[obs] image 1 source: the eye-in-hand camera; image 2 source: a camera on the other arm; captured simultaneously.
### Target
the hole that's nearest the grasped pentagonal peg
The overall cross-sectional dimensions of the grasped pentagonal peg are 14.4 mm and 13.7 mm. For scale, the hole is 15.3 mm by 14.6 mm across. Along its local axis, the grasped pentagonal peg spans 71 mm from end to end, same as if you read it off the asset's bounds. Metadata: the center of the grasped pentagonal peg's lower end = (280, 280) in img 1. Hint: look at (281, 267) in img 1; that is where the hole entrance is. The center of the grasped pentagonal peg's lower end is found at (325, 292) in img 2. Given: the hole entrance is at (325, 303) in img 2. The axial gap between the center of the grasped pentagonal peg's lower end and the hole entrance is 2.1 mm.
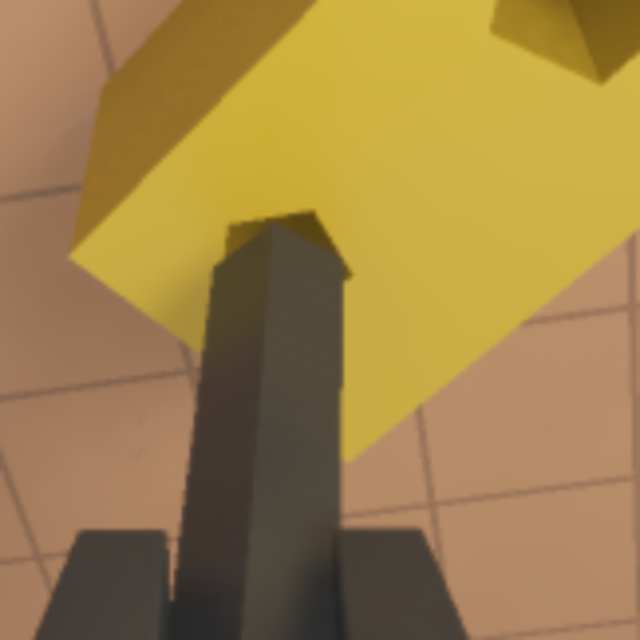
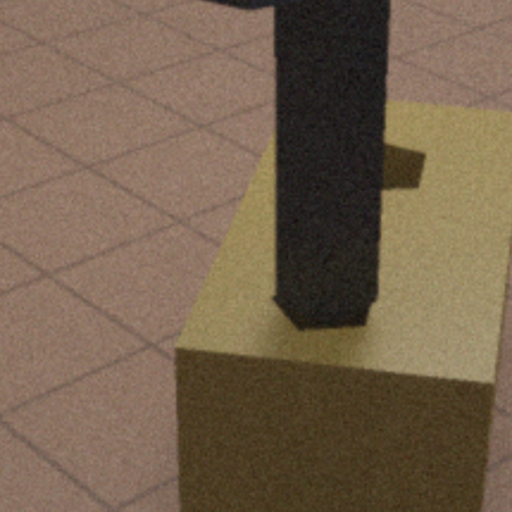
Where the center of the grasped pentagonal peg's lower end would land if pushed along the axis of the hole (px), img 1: (280, 270)
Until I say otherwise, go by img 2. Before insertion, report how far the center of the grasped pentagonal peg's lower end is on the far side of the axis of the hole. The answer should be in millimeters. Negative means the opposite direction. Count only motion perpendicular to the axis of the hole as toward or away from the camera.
0
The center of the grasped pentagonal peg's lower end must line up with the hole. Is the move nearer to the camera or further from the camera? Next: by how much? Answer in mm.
0 mm
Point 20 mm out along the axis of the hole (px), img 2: (329, 179)
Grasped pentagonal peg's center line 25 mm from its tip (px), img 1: (270, 429)
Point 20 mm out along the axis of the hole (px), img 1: (283, 374)
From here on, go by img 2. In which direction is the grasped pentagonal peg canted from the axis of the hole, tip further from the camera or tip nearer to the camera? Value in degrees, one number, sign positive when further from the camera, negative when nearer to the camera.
4
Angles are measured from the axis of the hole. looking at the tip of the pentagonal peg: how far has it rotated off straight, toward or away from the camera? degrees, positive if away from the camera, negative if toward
+4°
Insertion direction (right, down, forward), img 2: [-0.05, 0.86, 0.50]
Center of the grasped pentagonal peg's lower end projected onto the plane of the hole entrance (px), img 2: (325, 305)
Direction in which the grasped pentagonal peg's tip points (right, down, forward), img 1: [0.03, -0.68, 0.73]
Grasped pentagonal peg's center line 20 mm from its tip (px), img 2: (328, 171)
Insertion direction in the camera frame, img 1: [-0.01, -0.65, 0.76]
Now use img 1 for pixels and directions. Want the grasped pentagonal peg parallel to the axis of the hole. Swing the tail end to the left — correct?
No
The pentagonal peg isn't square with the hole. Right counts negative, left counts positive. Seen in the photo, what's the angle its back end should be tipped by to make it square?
-3°
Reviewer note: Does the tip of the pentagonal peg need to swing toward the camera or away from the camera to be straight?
The tip needs to swing 3° away from the camera.
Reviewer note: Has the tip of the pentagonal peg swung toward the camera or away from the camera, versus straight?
The tip has swung 3° toward the camera.
